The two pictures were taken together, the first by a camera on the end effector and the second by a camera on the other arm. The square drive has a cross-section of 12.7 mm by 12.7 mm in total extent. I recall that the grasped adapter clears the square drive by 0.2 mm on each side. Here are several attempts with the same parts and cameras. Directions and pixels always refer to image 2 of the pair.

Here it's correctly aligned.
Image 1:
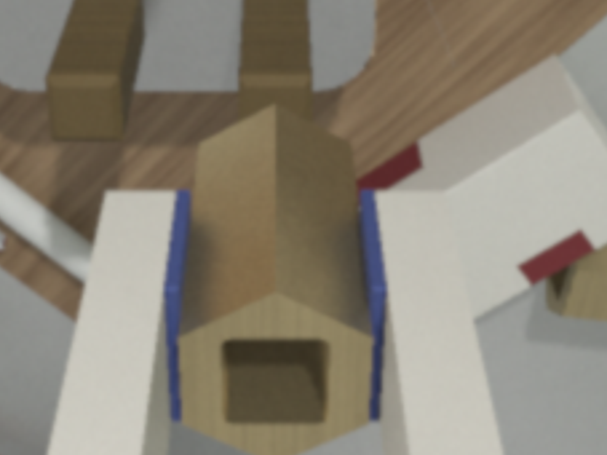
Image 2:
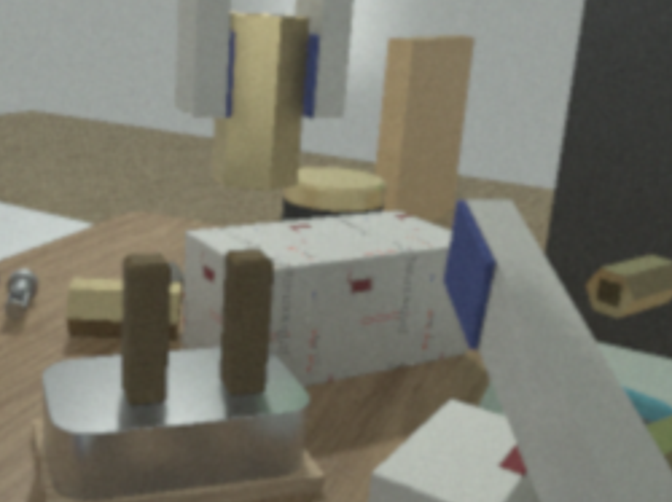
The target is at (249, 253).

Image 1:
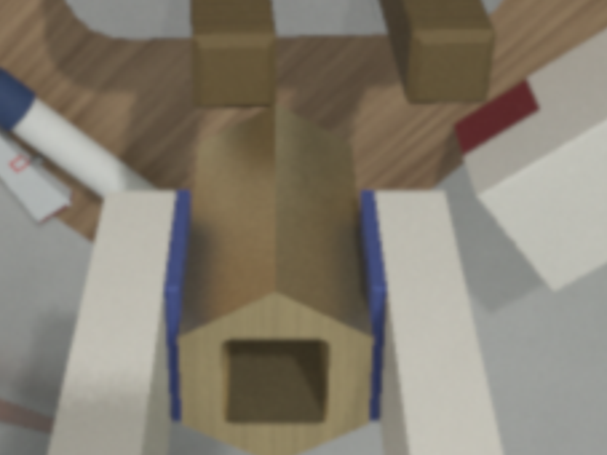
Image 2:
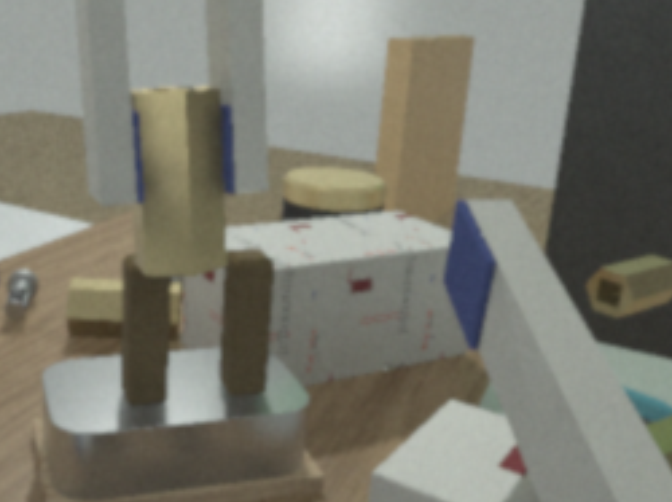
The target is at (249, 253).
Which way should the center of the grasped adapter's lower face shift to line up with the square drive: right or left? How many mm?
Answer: 20.3 mm right

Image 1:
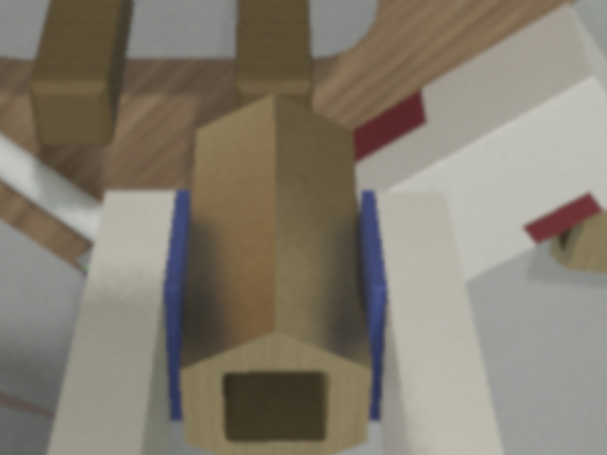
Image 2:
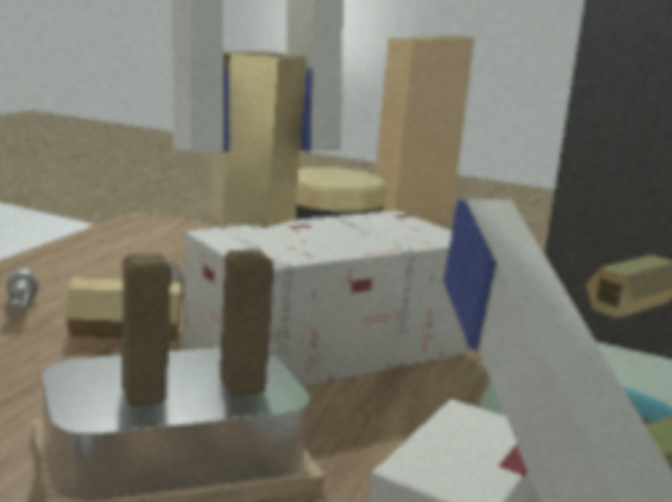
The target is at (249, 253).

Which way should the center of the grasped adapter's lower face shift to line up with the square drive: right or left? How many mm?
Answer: 0.0 mm

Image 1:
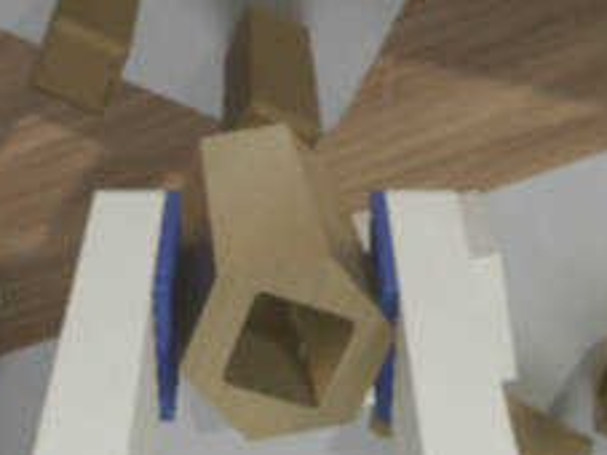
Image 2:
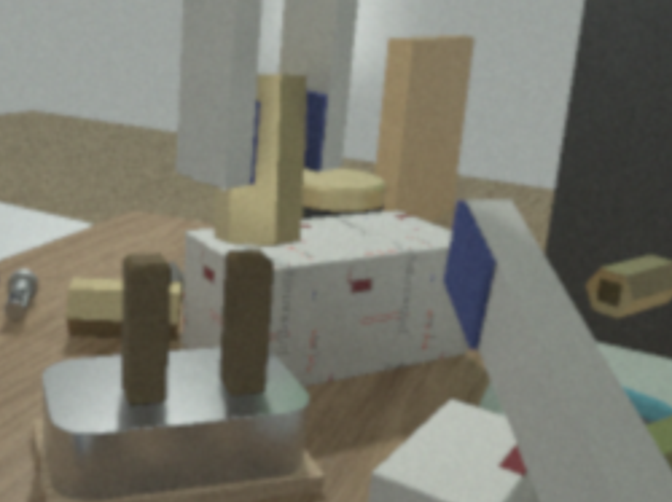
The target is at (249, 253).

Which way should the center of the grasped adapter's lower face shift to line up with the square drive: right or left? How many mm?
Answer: 1.8 mm left

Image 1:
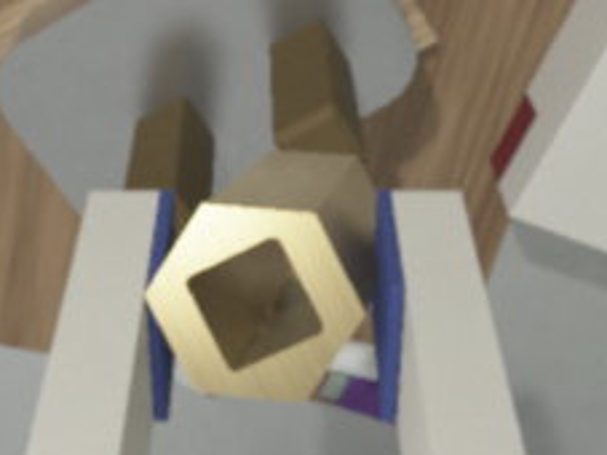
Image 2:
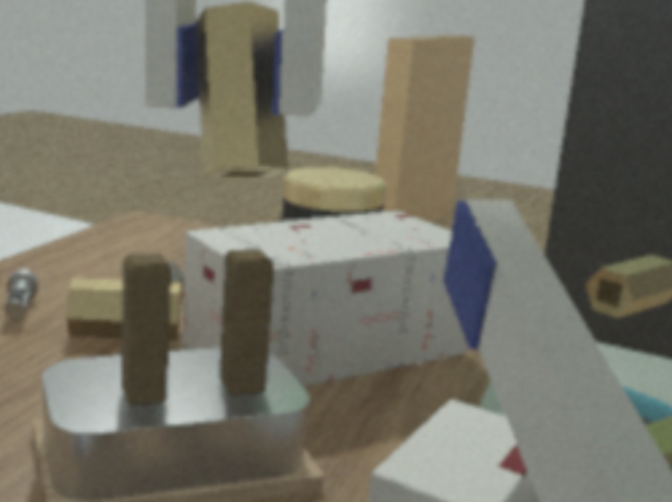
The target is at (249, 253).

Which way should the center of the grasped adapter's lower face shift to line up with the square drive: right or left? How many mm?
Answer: 2.8 mm right
